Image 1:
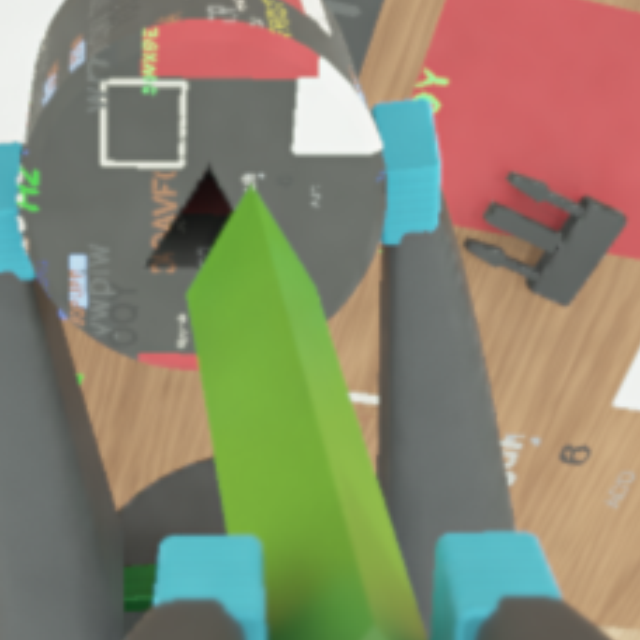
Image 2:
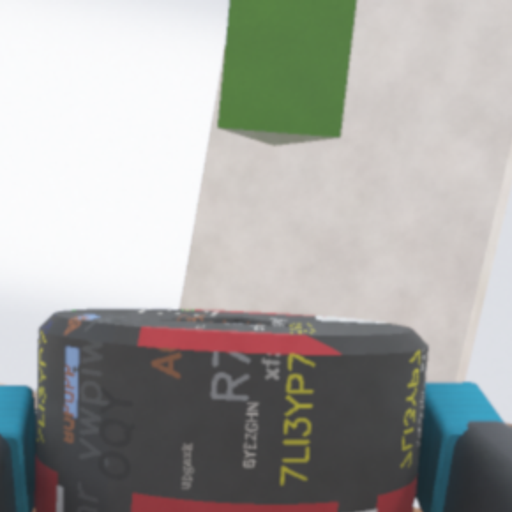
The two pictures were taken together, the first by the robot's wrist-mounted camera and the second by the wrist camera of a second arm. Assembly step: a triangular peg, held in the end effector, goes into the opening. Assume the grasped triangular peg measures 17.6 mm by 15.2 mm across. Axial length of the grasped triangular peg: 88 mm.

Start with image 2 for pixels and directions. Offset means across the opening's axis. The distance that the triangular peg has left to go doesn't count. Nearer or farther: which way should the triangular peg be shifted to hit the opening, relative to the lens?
Nearer

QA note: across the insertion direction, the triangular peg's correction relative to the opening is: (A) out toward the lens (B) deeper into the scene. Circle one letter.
A

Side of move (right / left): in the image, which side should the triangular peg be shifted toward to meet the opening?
Left

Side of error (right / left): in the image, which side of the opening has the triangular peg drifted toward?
Right

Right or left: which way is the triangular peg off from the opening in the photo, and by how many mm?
Right, 4.7 mm

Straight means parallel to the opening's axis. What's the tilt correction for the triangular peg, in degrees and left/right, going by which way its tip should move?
3° right

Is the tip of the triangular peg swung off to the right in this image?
No.

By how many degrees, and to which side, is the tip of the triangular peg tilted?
3° to the left
